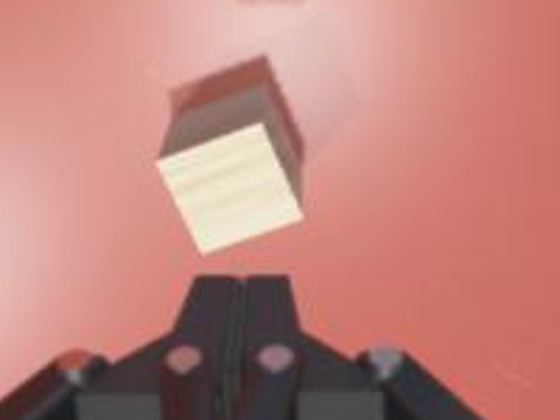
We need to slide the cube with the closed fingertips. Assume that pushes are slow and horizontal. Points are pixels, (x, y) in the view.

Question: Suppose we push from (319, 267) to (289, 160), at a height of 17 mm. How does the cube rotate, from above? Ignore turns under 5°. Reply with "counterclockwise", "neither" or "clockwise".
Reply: counterclockwise

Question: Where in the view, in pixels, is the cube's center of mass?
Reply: (234, 165)

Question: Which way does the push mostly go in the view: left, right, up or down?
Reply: up
